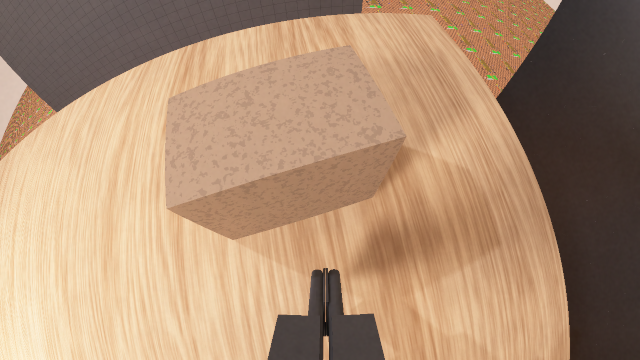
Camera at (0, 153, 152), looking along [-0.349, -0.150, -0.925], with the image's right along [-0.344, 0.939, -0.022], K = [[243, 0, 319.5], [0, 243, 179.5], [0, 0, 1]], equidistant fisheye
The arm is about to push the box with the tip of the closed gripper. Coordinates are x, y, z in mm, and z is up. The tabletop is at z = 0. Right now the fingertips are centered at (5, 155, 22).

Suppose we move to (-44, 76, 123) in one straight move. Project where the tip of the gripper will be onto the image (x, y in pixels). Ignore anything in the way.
(147, 26)

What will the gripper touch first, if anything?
The box

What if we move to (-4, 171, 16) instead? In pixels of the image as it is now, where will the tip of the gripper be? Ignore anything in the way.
(359, 277)

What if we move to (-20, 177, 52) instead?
(396, 246)

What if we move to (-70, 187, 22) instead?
(416, 179)
